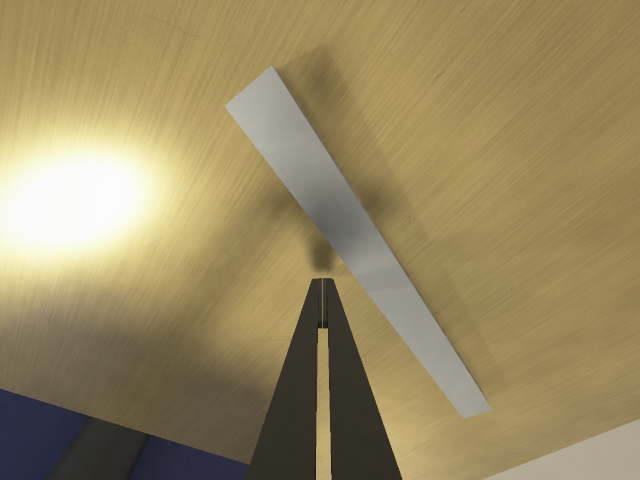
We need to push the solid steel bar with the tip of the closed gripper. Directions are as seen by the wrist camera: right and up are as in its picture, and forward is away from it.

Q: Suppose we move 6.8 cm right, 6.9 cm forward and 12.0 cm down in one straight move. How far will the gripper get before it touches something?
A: All the way

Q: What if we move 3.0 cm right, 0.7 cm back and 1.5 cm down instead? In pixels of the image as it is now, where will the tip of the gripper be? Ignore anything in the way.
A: (386, 315)

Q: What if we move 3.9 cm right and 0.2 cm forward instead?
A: (399, 280)
